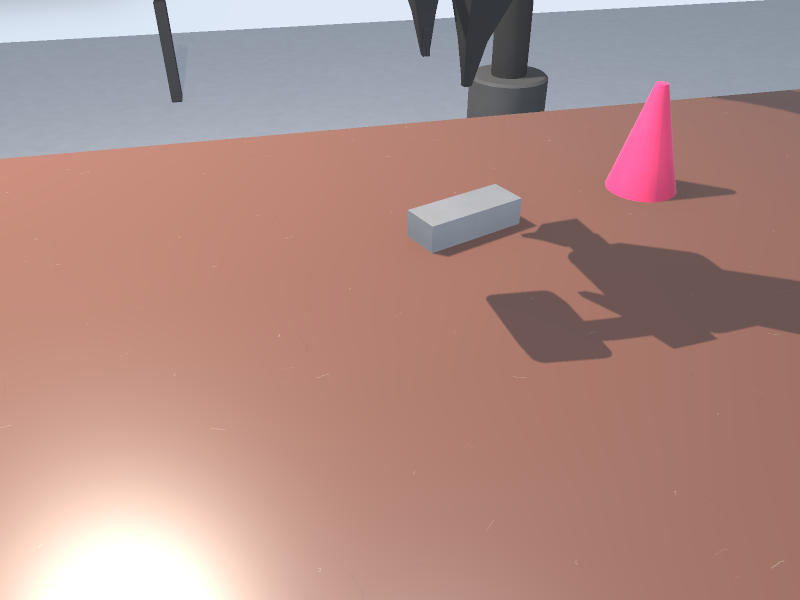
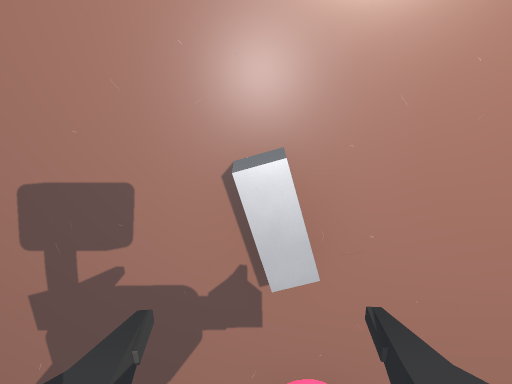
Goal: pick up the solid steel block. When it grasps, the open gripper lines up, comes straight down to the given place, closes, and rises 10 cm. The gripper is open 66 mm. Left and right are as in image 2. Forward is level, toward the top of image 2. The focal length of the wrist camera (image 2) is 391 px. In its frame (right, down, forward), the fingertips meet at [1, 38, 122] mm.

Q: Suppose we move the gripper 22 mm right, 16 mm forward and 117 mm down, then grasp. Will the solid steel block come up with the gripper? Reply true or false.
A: false
